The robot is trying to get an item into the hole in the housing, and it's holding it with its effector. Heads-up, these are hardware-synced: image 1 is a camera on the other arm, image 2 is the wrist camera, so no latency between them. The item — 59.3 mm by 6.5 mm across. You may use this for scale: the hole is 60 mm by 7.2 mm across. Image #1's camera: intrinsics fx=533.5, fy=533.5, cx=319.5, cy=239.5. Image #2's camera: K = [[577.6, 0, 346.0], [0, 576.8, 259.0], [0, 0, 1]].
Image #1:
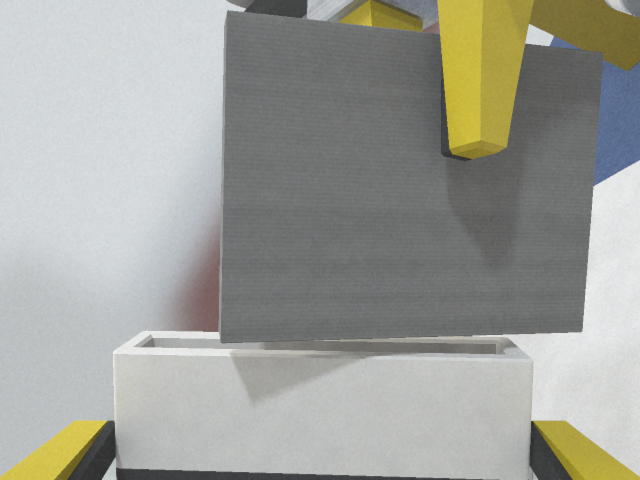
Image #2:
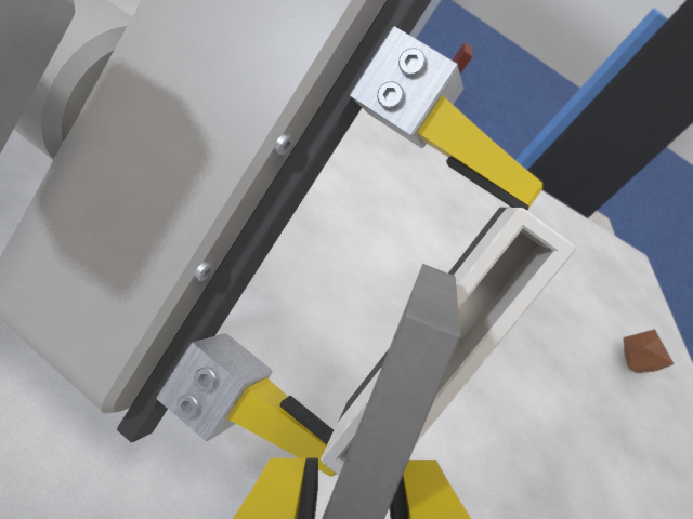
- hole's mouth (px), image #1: [321, 343]
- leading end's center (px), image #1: [408, 332]
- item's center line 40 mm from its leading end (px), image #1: [420, 76]
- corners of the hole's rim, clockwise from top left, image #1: [137, 346], [152, 334], [496, 341], [509, 353]
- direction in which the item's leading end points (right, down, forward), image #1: [-0.03, 1.00, 0.08]
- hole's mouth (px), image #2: [441, 360]
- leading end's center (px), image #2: [383, 407]
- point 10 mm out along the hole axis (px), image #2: [441, 374]
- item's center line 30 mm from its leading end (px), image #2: [361, 482]
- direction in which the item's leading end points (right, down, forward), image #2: [0.17, -0.12, 0.98]
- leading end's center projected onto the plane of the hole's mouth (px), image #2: [385, 402]
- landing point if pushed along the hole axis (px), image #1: [408, 351]
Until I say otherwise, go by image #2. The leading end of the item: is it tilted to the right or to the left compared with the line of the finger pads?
right
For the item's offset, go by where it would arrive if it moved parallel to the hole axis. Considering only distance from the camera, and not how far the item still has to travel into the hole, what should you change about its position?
Move it closer to the camera
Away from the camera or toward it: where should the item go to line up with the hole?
Toward it
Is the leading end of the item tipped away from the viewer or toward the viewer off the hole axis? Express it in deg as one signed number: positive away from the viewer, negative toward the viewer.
-1
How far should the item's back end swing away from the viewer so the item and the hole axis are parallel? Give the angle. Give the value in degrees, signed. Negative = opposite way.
-1
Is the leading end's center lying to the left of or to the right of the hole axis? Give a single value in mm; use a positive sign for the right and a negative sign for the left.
-9.9
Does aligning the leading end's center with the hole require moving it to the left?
no
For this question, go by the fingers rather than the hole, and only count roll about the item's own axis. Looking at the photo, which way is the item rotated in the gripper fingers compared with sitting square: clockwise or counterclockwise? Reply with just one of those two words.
clockwise
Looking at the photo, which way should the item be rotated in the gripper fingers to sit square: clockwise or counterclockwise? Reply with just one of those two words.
counterclockwise
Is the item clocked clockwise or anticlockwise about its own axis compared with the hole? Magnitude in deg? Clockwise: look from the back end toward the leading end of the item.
anticlockwise, 16°
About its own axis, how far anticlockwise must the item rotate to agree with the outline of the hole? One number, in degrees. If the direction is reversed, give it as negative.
-16
